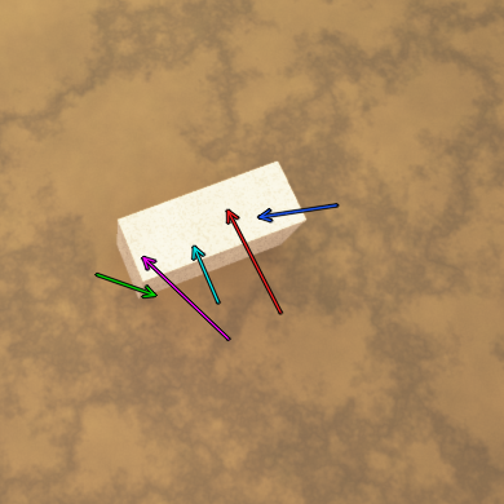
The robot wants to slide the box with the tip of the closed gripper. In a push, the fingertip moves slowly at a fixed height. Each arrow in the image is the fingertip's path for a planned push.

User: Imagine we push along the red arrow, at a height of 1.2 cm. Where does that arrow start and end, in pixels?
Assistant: From (280, 312) to (228, 211)

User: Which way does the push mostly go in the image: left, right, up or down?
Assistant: up

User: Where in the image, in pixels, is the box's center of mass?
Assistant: (204, 233)

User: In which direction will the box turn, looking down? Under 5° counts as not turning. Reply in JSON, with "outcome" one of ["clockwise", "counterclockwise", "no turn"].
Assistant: {"outcome": "counterclockwise"}
